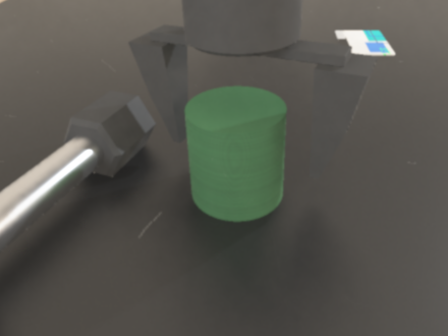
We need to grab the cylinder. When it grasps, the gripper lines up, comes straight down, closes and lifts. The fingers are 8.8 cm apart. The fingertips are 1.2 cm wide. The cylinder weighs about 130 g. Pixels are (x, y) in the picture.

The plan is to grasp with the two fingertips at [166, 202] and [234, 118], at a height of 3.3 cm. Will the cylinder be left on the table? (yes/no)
no
